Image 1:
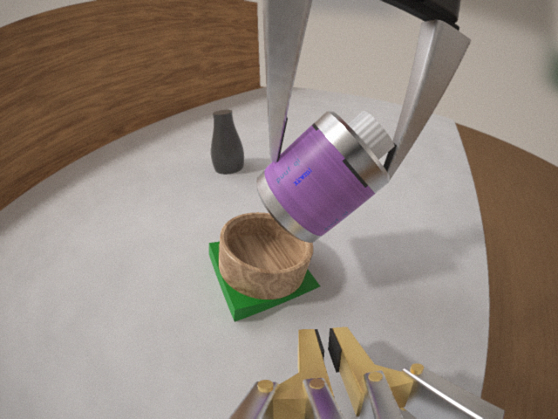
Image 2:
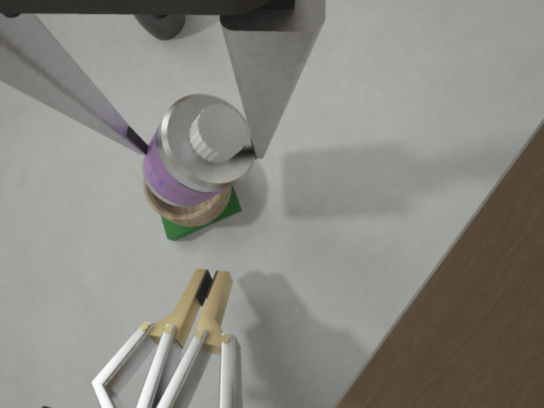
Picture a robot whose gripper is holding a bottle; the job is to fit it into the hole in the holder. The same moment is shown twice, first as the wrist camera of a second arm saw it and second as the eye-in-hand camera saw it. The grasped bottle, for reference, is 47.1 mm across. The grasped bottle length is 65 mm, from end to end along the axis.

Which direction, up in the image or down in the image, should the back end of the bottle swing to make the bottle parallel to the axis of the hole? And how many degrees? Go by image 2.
3° up
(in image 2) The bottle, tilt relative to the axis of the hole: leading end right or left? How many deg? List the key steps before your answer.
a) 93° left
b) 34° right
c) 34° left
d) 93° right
Leading end at (182, 169)
50 mm back along its center line: (211, 141)
If it were straight, that would be at (147, 130)
The difference has a component of 58.0 px right
At about 2.1 px/mm, that's 58.0 / 2.1 = 27.6 mm
Its back end leans asin(27.6 / 50) = 34° that way, so its leading end points left
Final answer: c
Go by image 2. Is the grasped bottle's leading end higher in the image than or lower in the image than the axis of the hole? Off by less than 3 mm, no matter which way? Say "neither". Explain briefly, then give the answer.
Leading end at (182, 169), hole at (184, 179)
Gap along the axis ≈ 23.0 mm
Pushed straight in, it lands at (192, 182)
Its miss has a component of 2.9 px down in the image
Scale that way ≈ 1.39 px/mm
Offset = 2.9 / 1.39 = 2.1 mm
Final answer: neither
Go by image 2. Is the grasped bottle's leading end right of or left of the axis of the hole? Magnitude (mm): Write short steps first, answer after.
Leading end at (182, 169), hole at (184, 179)
Gap along the axis ≈ 23.0 mm
Pushed straight in, it lands at (192, 182)
Its miss has a component of 9.0 px right
Scale that way ≈ 1.45 px/mm
Offset = 9.0 / 1.45 = 6.2 mm
Final answer: 6.2 mm right
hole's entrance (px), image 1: (267, 238)
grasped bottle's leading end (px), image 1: (286, 209)
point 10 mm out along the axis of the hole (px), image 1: (270, 225)
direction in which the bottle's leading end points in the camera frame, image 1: [-0.70, 0.61, 0.36]
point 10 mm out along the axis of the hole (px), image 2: (179, 174)
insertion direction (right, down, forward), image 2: [0.05, 0.26, 0.96]
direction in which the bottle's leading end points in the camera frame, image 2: [-0.51, 0.18, 0.84]
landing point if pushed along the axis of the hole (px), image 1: (278, 241)
